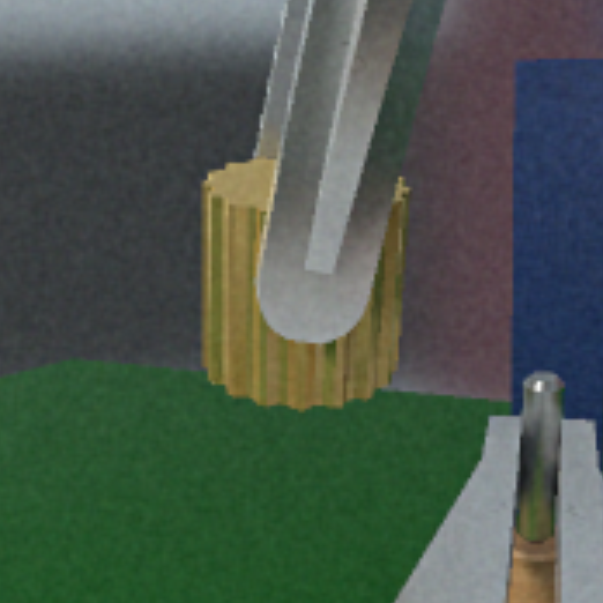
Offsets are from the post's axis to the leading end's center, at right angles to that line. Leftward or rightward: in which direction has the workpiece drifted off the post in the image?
Leftward
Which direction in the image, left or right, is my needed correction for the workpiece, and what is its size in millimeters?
Right, 31.4 mm
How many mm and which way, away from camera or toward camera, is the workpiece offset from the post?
3.5 mm toward the camera.
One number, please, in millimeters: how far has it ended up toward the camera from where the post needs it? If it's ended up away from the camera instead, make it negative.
+3.5 mm
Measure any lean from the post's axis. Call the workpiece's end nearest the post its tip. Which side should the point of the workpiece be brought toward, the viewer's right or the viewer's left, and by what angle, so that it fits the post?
The viewer's right, 4°
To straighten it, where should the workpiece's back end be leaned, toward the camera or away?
It should be leaned away from the camera.
